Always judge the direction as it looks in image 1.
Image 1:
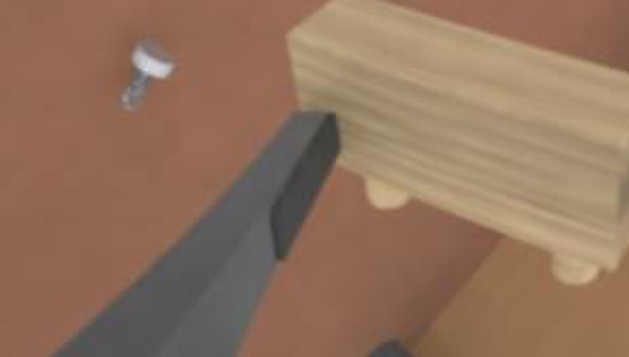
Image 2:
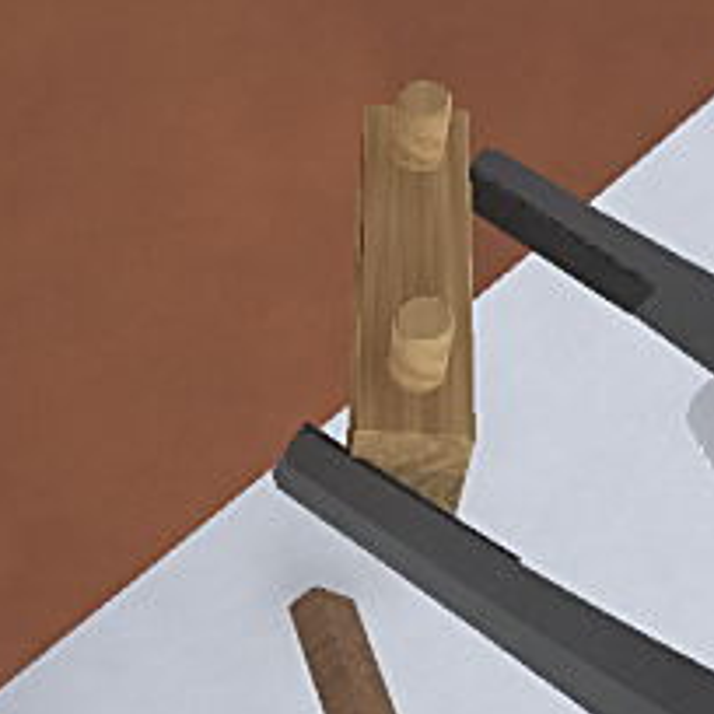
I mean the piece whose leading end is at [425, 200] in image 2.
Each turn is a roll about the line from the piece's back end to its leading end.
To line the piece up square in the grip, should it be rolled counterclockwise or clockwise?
Counterclockwise
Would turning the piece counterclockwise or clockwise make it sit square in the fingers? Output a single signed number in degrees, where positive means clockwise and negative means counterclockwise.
-26
